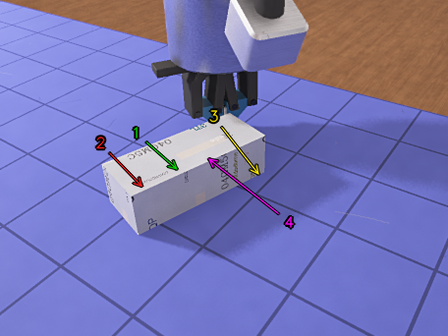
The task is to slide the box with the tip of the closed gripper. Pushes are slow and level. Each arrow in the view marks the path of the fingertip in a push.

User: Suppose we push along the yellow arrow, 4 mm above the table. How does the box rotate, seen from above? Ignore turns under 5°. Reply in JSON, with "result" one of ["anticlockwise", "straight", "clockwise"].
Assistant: {"result": "clockwise"}
